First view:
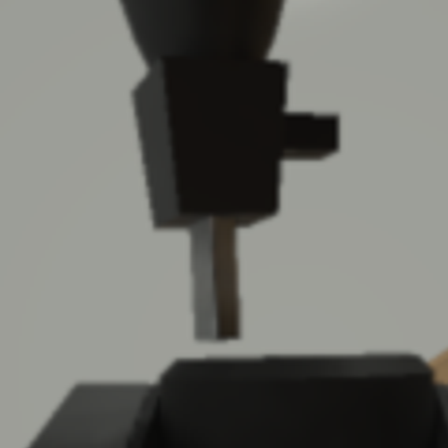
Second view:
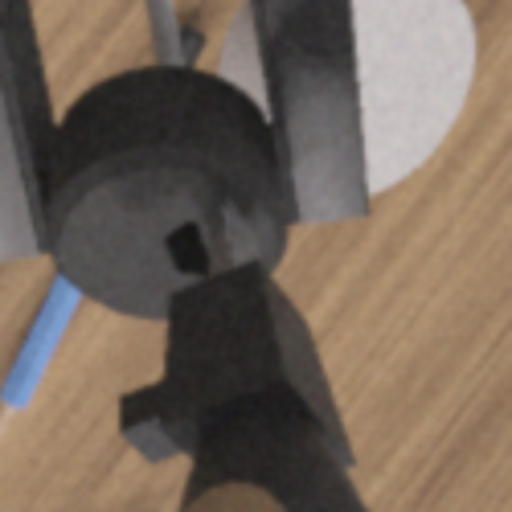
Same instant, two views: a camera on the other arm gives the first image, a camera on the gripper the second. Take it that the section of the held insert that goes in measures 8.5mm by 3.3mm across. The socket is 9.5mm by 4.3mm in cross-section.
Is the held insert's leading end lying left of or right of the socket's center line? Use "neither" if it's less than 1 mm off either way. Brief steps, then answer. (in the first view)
Tip at (219,340), socket at (275,356)
Gap along the axis ≈ 1.9 mm
Pushed straight in, it lands at (220,359)
Its miss has a component of 55.8 px left
Scale that way ≈ 9.64 px/mm
Offset = 55.8 / 9.64 = 5.8 mm
Answer: Left
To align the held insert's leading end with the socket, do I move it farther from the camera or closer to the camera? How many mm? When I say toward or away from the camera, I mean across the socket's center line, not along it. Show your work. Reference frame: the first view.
The first view: tip at (219,340), socket at (275,356)
The second view: tip at (227,218), socket at (187,251)
Let g be the gap along the axis, d the offset away from the first view's camera, and s the offset to the right in the first view
s ≈ -5.8 mm
In the first view it looks 1.8 mm out along the axis: 1.0 g + 0.02 d = 1.8
In the second view it looks -3.3 mm out along the axis: 0.75 g + 0.65 d + 0.11 s = -3.3
Solving: g = 1.9 mm, d = -6.3 mm
Answer: 6.3 mm farther
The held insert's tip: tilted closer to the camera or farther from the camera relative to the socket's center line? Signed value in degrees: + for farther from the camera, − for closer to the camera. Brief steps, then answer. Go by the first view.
Tip at (219,340)
30 mm back along its center line: (205,42)
If it were straight, that would be at (212,41)
The difference has a component of 1.0 px farther from the camera
At about 2.59 px/mm, that's 1.0 / 2.59 = 0.4 mm
Its tail end leans asin(0.4 / 30) = 1° that way, so its tip points closer to the camera
Answer: -1
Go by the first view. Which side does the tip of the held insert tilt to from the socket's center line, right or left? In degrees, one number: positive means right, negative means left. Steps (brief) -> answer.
Tip at (219,340)
30 mm back along its center line: (205,42)
If it were straight, that would be at (212,41)
The difference has a component of 7.4 px left
At about 9.99 px/mm, that's 7.4 / 9.99 = 0.7 mm
Its tail end leans asin(0.7 / 30) = 1° that way, so its tip points right
Answer: 1
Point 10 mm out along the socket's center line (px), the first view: (273,262)
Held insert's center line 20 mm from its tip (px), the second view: (250,380)
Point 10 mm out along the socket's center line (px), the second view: (192,324)
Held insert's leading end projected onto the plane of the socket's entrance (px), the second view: (225,206)
